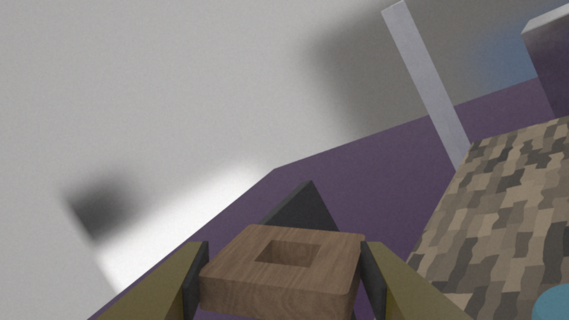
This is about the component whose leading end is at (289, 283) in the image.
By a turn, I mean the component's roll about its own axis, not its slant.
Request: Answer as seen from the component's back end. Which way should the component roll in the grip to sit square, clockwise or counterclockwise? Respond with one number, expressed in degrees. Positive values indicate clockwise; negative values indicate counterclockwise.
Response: -17
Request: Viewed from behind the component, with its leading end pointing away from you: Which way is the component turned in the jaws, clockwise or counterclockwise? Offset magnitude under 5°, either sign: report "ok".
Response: clockwise
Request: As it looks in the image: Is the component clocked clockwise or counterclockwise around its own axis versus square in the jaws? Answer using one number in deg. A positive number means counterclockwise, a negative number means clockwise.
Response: -17
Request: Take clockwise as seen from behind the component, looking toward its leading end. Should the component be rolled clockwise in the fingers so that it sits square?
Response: no
